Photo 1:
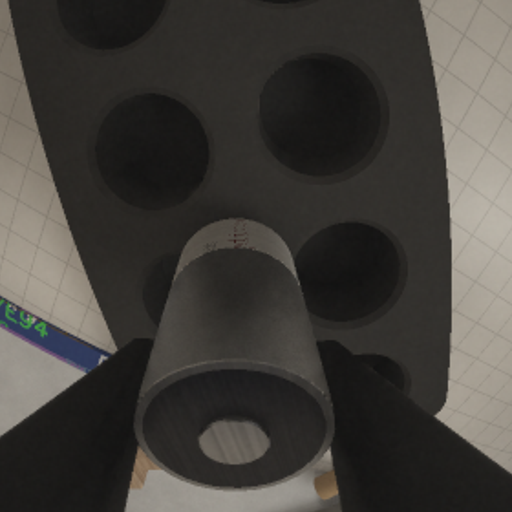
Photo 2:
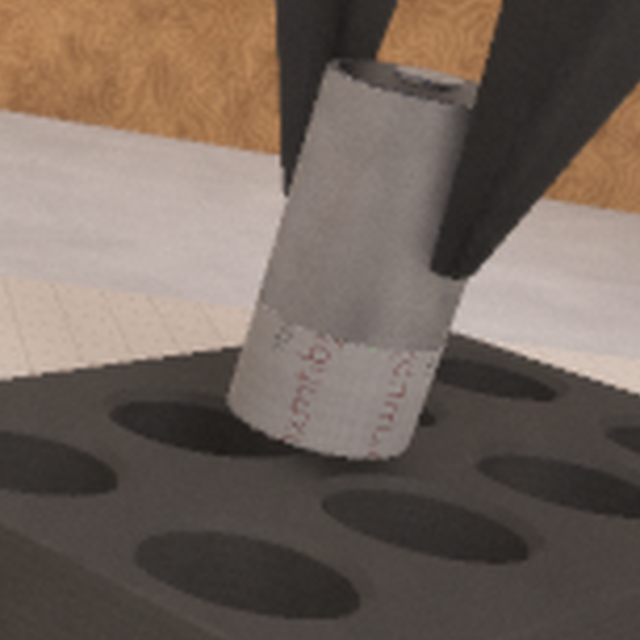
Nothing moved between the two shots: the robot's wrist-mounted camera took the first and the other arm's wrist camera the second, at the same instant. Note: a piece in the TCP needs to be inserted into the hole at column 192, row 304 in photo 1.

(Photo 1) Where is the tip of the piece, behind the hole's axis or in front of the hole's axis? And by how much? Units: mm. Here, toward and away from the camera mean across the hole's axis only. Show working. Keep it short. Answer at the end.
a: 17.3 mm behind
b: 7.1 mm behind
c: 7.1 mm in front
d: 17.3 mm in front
Photo 1: tip at (236, 272), hole at (192, 304)
Photo 2: tip at (316, 421), hole at (201, 421)
Let g be the gap along the axis, d the offset away from photo 1's camera, and s the offset to the right in photo 1
s ≈ 9.9 mm
In photo 1 it looks -12.7 mm out along the axis: 0.54 g + 0.84 d - 0.06 s = -12.7
In photo 2 it looks 4.1 mm out along the axis: 0.96 g - 0.13 d - 0.25 s = 4.1
Solving: g = 4.5 mm, d = -17.3 mm
Answer: d

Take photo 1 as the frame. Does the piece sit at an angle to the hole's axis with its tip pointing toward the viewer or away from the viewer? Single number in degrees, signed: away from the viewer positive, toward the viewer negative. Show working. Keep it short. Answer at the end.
Tip at (236, 272)
50 mm back along its center line: (234, 393)
If it were straight, that would be at (214, 392)
The difference has a component of 3.8 px toward the viewer
At about 3.93 px/mm, that's 3.8 / 3.93 = 1.0 mm
Its rear end leans asin(1.0 / 50) = 1° that way, so its tip points away from the viewer
Answer: 1

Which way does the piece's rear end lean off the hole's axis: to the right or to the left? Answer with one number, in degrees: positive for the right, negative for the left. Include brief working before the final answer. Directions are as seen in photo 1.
Tip at (236, 272)
50 mm back along its center line: (234, 393)
If it were straight, that would be at (214, 392)
The difference has a component of 19.9 px to the right
At about 5.5 px/mm, that's 19.9 / 5.5 = 3.6 mm
Its rear end leans asin(3.6 / 50) = 4° that way, so its tip points to the left
Answer: 4
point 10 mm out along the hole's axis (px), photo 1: (187, 322)
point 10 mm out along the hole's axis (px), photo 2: (214, 369)
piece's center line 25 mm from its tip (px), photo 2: (359, 290)
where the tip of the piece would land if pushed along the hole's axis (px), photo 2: (310, 444)
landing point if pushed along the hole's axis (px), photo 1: (237, 265)
